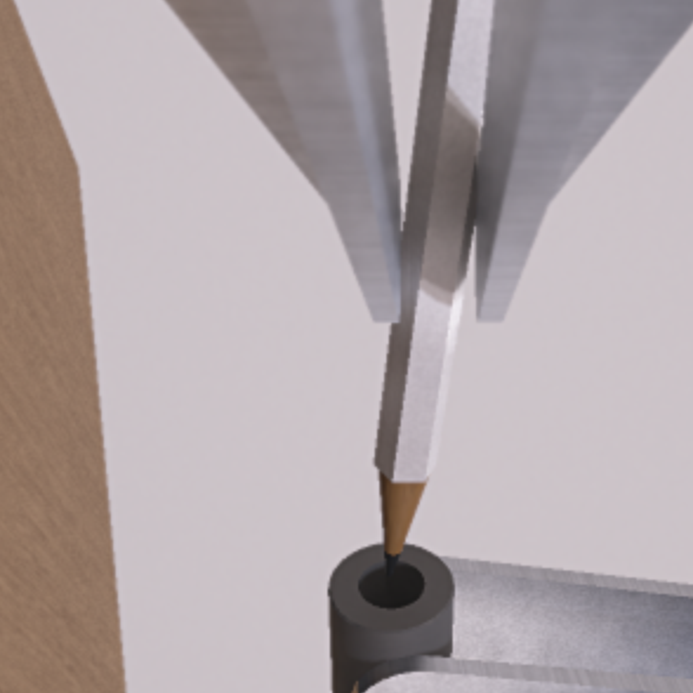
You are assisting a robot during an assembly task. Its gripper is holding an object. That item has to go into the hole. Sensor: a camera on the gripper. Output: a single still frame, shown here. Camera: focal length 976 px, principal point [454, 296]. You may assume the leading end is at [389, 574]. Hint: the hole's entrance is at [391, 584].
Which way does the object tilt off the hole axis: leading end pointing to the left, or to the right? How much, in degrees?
6° left
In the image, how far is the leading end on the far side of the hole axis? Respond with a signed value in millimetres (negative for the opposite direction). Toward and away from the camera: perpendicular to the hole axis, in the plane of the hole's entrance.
-0.1
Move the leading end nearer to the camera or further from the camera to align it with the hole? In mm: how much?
0.1 mm further
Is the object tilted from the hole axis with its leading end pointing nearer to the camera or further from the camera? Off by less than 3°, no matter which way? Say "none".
none
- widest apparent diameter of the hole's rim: 67 px
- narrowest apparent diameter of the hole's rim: 48 px
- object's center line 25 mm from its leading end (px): [405, 458]
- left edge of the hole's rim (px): [358, 584]
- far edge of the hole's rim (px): [391, 560]
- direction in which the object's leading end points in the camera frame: [-0.14, 0.88, 0.45]
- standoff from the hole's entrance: 2.4 mm
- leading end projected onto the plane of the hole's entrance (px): [389, 584]
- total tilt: 6°
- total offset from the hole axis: 0.5 mm
